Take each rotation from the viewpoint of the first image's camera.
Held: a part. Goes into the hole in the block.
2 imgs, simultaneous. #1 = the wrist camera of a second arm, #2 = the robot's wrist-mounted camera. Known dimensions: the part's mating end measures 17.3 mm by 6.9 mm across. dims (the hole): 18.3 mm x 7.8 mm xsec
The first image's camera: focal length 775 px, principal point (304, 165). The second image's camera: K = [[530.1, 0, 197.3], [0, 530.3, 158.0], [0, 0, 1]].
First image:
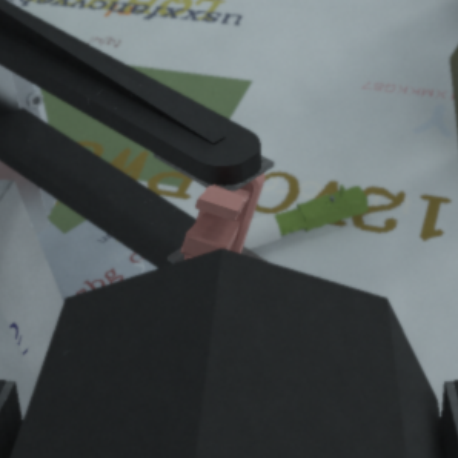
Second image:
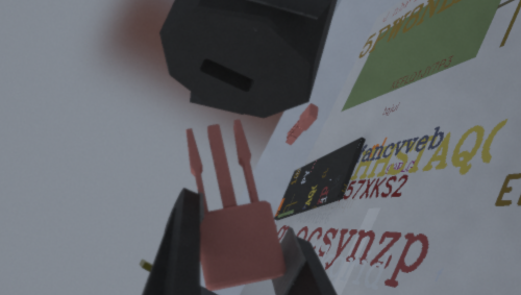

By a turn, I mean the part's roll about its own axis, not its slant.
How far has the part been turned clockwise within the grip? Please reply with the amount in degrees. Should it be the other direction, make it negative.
18
